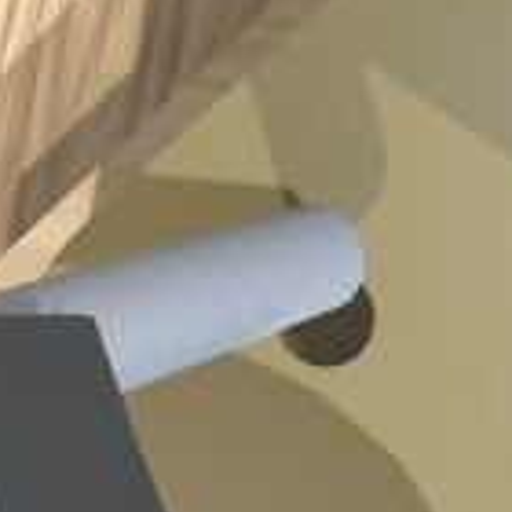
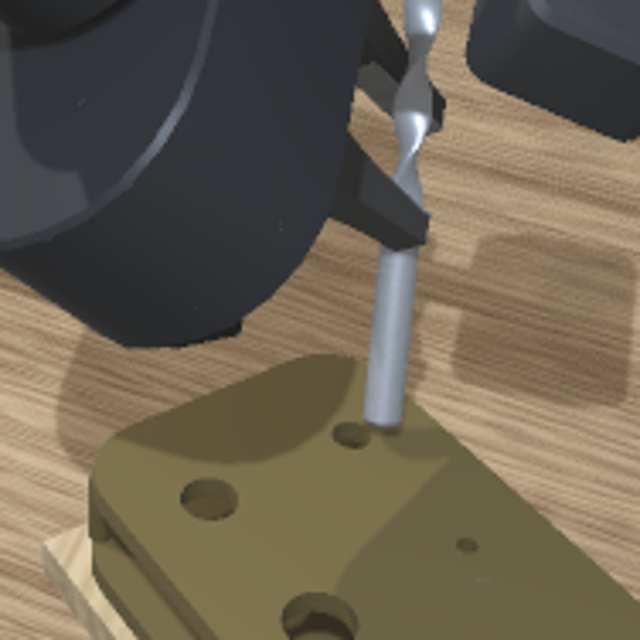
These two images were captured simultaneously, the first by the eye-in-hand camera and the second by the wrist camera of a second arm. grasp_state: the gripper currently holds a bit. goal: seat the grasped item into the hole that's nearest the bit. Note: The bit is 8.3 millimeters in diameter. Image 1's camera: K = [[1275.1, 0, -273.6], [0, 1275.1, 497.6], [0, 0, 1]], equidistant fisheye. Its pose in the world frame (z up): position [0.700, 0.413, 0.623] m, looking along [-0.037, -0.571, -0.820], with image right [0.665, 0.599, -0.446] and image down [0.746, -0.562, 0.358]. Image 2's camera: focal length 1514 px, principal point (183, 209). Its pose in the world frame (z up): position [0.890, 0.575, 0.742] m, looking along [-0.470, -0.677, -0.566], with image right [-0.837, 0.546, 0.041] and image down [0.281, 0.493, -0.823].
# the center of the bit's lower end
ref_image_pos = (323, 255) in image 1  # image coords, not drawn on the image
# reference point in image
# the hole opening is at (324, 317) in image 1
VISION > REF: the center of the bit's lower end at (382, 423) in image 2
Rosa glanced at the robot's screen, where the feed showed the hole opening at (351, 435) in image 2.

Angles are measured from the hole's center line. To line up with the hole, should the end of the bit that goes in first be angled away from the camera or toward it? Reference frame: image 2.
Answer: away
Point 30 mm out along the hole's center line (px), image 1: (316, 429)
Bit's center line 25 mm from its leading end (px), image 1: (133, 319)
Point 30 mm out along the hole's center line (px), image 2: (367, 327)
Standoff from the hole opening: 4.4 mm
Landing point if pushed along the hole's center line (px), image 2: (379, 438)
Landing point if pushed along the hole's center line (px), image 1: (324, 245)

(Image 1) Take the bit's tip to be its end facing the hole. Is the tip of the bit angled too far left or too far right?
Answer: Too far right

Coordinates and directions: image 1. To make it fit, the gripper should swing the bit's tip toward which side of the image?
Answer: Left
